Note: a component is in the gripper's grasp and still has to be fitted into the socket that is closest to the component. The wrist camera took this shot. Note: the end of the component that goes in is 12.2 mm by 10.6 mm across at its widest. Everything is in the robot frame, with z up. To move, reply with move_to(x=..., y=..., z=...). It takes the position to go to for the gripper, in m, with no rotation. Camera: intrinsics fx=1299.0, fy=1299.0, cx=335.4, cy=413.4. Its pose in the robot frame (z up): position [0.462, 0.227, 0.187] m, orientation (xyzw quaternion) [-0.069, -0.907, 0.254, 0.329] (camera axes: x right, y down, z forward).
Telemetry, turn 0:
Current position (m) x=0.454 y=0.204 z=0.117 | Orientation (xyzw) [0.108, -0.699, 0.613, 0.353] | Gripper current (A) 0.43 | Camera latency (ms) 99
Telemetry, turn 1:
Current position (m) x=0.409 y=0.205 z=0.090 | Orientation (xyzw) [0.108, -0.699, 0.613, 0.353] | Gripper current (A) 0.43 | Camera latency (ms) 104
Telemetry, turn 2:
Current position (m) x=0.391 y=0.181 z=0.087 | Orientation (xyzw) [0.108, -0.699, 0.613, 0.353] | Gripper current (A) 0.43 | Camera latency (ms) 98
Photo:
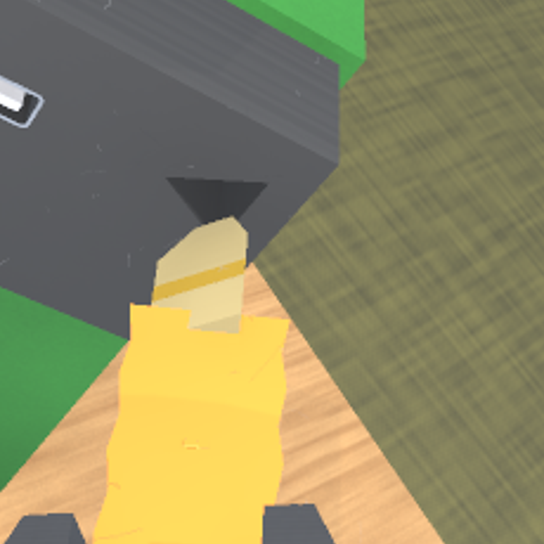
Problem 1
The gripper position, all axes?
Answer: x=0.391 y=0.181 z=0.087
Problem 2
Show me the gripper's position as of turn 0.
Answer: x=0.454 y=0.204 z=0.117
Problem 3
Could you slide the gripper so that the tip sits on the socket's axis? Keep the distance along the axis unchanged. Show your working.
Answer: Now at x=0.391 y=0.181 z=0.087
Move by x=0.001 y=-0.001 z=0.002
x: 0.391 + 0.001 = 0.392
y: 0.181 - 0.001 = 0.180
z: 0.087 + 0.002 = 0.089
Answer: move_to(x=0.392, y=0.180, z=0.089)
